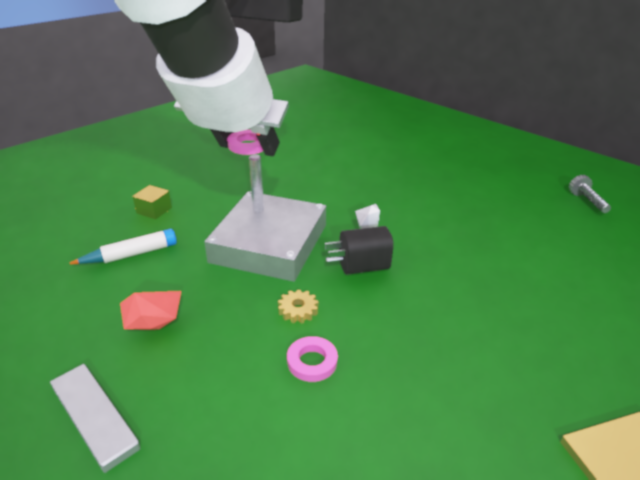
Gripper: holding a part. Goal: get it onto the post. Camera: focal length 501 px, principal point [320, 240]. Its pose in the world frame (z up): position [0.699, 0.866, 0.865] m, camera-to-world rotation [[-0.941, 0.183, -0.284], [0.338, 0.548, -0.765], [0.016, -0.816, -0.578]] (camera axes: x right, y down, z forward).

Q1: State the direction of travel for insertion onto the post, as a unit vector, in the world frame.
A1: [0.00, 0.00, -1.00]

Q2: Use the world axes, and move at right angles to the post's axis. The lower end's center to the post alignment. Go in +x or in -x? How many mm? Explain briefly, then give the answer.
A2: Move right ≈ 5.0 mm, along [-0.98, 0.20, 0.00]
Move away from the camera ≈ -2.2 mm, along [-0.20, -0.98, 0.00]
x: 5.0 × -0.98 + -2.2 × -0.2 = -4.5 mm
Answer: 4.5 mm -x

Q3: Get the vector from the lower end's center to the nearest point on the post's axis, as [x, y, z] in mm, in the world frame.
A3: [-4.4, 3.2, 0.0]

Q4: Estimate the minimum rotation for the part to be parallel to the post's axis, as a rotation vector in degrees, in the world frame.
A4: [2, -1, 0]
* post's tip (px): [254, 156]
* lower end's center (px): [248, 145]
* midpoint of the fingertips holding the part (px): [249, 144]
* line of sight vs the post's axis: 64 degrees
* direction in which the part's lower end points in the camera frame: [0.00, 0.80, 0.61]
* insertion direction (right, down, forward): [-0.02, 0.82, 0.58]
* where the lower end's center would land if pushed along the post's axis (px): [249, 155]
